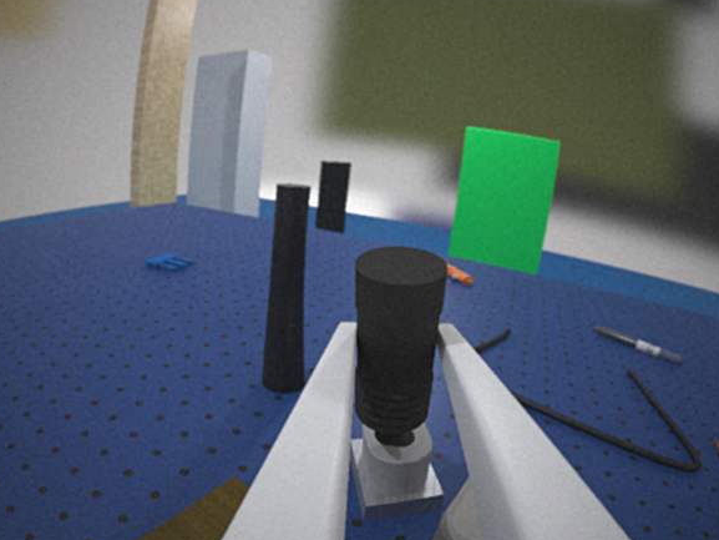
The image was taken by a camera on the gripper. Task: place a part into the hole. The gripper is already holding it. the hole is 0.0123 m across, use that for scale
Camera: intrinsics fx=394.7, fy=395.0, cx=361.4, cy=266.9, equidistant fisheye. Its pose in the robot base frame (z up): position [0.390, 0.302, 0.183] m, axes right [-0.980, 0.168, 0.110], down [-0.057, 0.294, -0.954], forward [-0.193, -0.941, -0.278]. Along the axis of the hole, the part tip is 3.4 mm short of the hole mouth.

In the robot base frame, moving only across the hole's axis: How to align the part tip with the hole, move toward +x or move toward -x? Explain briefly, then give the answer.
Move to the right ≈ 4.1 mm, along [-0.95, 0.28, 0.09]
Move further from the camera ≈ 3.2 mm, along [-0.28, -0.96, 0.03]
x: 4.1 × -0.95 + 3.2 × -0.28 = -4.8 mm
Final answer: -x

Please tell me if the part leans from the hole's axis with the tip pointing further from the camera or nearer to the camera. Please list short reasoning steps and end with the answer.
Tip at (389, 435)
50 mm back along its center line: (397, 332)
If it were straight, that would be at (396, 321)
The difference has a component of 8.9 px nearer to the camera
At about 1.32 px/mm, that's 8.9 / 1.32 = 6.7 mm
Its rear end leans asin(6.7 / 50) = 8° that way, so its tip points further from the camera
Final answer: further

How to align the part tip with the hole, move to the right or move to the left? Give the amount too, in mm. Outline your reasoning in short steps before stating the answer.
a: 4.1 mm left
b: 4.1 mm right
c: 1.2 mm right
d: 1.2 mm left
Tip at (389, 435), hole at (399, 436)
Gap along the axis ≈ 3.4 mm
Pushed straight in, it lands at (389, 441)
Its miss has a component of 10.2 px to the left
Scale that way ≈ 2.48 px/mm
Offset = 10.2 / 2.48 = 4.1 mm
Final answer: b

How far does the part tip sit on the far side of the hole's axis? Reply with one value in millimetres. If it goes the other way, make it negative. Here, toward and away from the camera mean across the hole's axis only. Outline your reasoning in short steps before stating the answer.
Tip at (389, 435), hole at (399, 436)
Gap along the axis ≈ 3.4 mm
Pushed straight in, it lands at (389, 441)
Its miss has a component of 5.2 px nearer to the camera
Scale that way ≈ 1.61 px/mm
Offset = 5.2 / 1.61 = 3.2 mm
Final answer: -3.2

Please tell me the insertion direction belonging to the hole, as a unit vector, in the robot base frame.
[-0.10, 0.00, -1.00]

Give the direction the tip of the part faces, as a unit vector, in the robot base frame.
[-0.13, -0.13, -0.98]

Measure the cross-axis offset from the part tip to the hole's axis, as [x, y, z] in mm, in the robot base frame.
[-4.8, -1.9, 0.5]
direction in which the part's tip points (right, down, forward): [-0.01, 0.91, 0.42]
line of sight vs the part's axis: 41°
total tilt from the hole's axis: 8°
